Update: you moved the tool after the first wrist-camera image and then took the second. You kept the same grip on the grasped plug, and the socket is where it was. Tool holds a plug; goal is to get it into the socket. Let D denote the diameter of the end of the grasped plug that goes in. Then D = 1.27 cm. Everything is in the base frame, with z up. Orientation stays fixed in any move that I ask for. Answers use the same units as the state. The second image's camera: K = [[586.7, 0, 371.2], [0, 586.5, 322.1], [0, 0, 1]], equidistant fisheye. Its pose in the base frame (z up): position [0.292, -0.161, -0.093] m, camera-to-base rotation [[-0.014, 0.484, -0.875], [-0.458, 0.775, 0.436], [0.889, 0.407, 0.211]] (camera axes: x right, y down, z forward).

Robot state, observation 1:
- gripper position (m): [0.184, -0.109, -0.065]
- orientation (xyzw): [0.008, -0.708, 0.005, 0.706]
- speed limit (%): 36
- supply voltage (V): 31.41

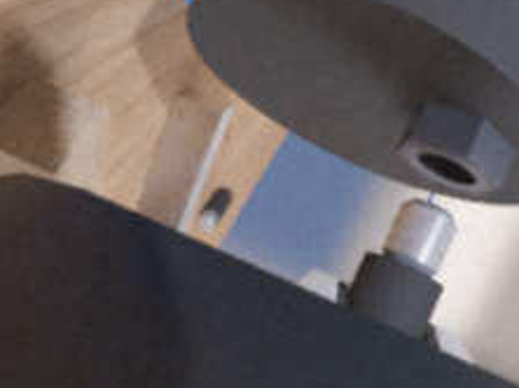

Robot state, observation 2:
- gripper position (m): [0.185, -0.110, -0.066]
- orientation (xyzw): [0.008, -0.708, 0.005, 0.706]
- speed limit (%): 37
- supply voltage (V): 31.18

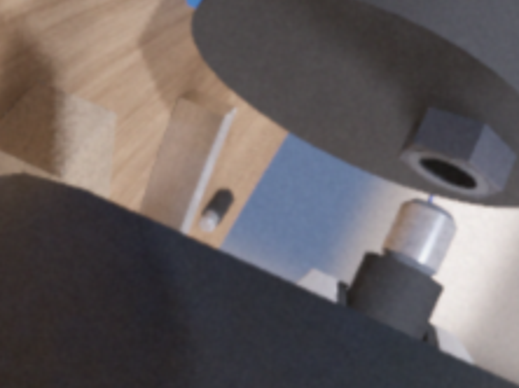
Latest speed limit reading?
37%
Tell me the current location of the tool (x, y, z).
[0.185, -0.110, -0.066]
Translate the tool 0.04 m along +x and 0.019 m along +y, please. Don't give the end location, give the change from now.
[0.040, 0.019, 0.000]
